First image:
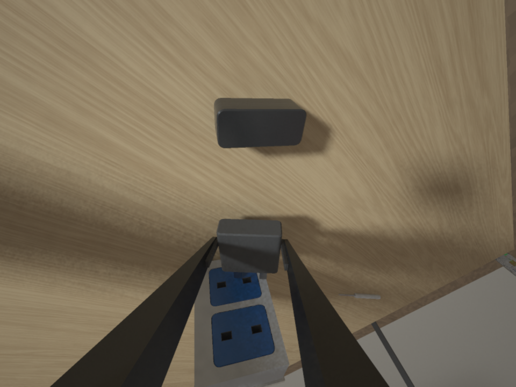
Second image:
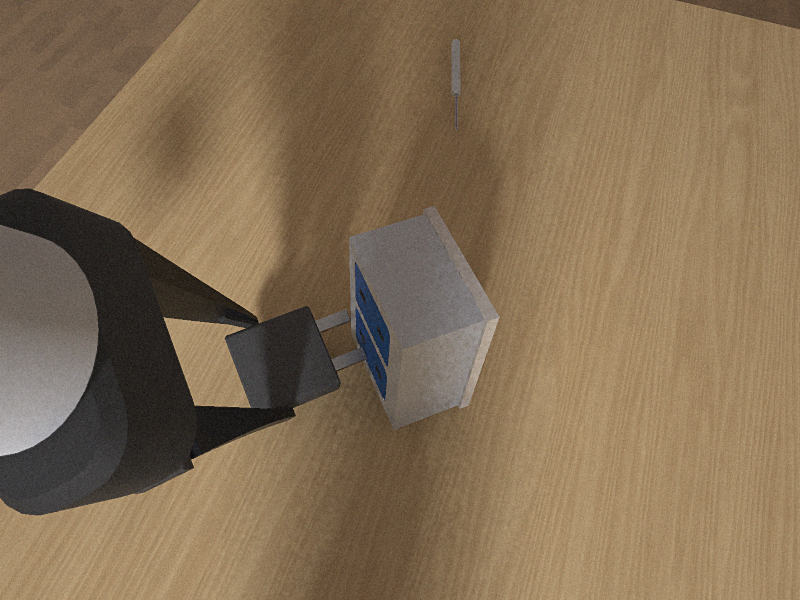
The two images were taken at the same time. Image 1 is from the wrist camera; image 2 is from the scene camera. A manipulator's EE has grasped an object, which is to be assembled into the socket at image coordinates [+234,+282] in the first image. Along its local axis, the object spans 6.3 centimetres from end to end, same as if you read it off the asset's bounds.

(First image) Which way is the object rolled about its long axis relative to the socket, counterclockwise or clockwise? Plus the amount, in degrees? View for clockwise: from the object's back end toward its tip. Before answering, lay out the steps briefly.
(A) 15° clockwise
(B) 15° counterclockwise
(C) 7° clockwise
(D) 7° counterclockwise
Across its tip, its midline runs from (234,276) to (266,277)
Matched to the socket, that would run from (234,280) to (266,273)
So it's rolled about 15° clockwise
Answer: A
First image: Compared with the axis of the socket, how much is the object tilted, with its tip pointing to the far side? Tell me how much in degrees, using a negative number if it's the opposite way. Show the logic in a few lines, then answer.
If it were straight, the object would be seen about 30° from end-on
It's seen about 31° from end-on
Its back end leans 31 - 30 = 1° to the far side, so its tip points to the near side
Answer: -1
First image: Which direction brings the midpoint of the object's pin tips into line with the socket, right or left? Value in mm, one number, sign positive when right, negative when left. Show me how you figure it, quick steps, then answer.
Tip at (250,276), socket at (234,282)
Gap along the axis ≈ 1.7 mm
Pushed straight in, it lands at (250,277)
Its miss has a component of 16.0 px right
Scale that way ≈ 1.15 px/mm
Offset = 16.0 / 1.15 = 13.9 mm
Answer: -13.9
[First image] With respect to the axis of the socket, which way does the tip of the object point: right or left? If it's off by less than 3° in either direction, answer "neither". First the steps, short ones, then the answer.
Tip at (250,276)
50 mm back along its center line: (249,239)
If it were straight, that would be at (252,239)
The difference has a component of 2.8 px left
At about 1.36 px/mm, that's 2.8 / 1.36 = 2.1 mm
Its back end leans asin(2.1 / 50) = 2° that way, so its tip points right
Answer: neither
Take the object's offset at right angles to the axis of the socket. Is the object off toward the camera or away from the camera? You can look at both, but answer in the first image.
away from the camera
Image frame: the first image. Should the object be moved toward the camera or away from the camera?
toward the camera
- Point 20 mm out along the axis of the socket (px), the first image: (234,269)
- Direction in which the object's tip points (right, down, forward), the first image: [-0.01, 0.79, 0.61]
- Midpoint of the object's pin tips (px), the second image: (356,333)
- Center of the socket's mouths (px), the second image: (370,354)
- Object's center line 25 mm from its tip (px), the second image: (312,351)
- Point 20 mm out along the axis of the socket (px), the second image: (333,367)
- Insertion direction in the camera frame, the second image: [0.92, -0.31, 0.25]
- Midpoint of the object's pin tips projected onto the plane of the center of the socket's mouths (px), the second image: (359,332)
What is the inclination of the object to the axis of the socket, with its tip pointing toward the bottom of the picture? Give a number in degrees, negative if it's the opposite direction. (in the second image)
-2
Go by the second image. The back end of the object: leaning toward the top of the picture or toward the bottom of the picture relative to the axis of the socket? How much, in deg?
2° down
